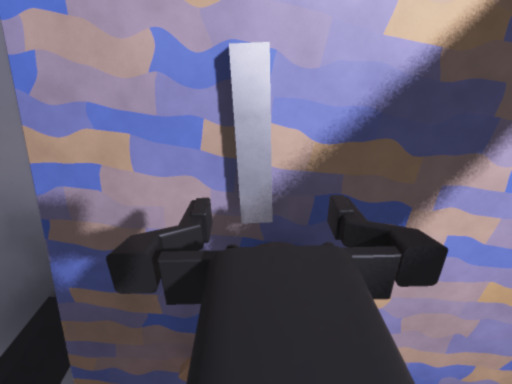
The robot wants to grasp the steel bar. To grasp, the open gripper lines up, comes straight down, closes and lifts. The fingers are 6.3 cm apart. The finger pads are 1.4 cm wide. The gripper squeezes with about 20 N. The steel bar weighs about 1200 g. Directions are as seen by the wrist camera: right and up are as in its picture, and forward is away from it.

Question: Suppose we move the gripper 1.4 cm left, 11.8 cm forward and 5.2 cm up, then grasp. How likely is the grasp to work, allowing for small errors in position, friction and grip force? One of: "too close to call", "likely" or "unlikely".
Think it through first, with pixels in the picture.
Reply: Open fingertips: [215, 147] and [282, 146]
Their height above the table: 1.7 cm
Way in: clear.
The fingers overlap it by 1.2 cm from their tips.
Width at the pads: 3.1 cm
Once gripped, the pads press on it head-on.
Weight: about 1200 g
Center of mass: [253, 140], 0.6 cm horizontally from the middle of where it's gripped
The pads can hold that.
Answer: likely

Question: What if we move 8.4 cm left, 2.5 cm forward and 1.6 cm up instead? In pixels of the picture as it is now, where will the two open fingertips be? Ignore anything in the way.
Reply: [82, 182] and [183, 180]

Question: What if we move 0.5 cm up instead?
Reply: [211, 201] and [328, 198]

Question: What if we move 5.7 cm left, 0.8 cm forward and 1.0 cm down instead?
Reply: [112, 228] and [224, 225]

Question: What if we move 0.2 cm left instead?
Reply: [207, 211] and [324, 208]

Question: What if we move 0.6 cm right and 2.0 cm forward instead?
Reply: [226, 209] and [330, 207]

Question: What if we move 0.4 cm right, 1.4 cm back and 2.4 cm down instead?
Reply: [216, 262] and [344, 258]

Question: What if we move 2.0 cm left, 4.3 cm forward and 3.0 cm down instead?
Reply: [192, 250] and [284, 248]

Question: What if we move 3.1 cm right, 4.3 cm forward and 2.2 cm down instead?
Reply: [266, 238] and [358, 236]
